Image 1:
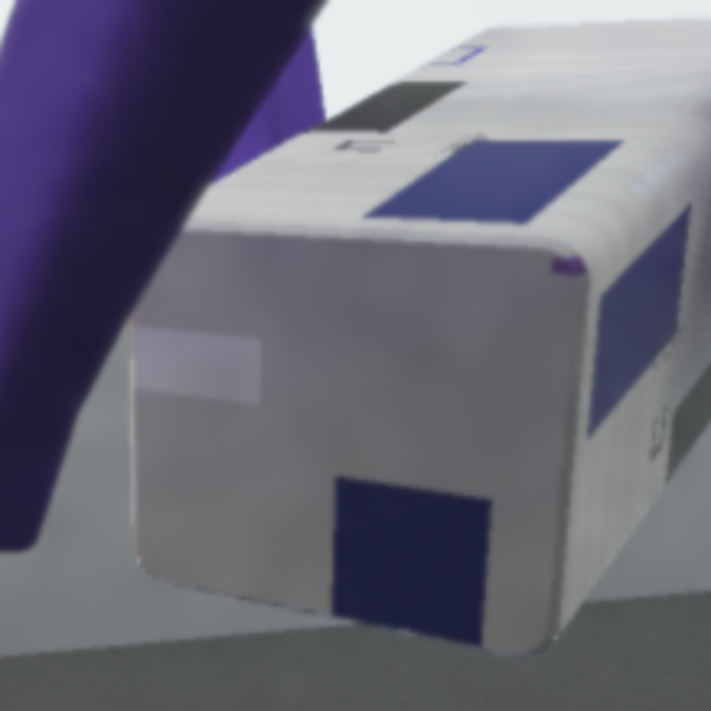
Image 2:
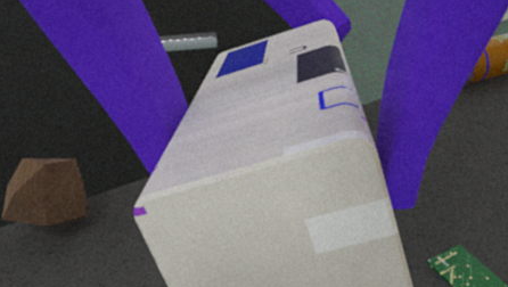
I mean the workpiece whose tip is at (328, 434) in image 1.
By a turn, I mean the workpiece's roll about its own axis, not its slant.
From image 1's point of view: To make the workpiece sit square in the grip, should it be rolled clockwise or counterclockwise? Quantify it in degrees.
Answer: counterclockwise, 14°
